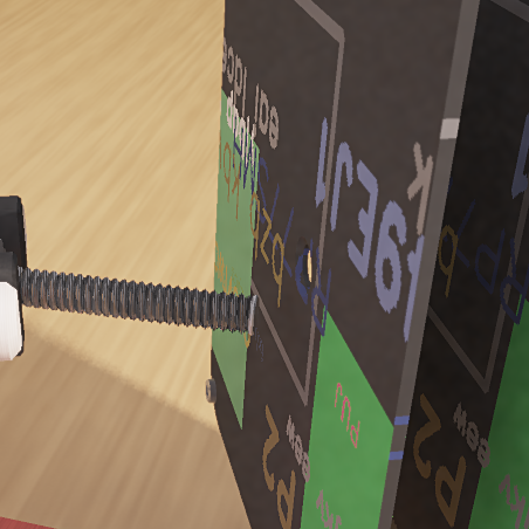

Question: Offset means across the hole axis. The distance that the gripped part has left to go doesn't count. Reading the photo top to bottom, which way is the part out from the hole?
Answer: Toward the bottom
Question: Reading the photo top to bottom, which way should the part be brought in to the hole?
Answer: Toward the top
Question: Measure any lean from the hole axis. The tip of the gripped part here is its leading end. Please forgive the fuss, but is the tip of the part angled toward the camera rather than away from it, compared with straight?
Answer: Yes
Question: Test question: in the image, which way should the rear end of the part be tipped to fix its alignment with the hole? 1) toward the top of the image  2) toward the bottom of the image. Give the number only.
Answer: 2
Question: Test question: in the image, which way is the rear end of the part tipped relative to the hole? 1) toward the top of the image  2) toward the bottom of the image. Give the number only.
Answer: 1
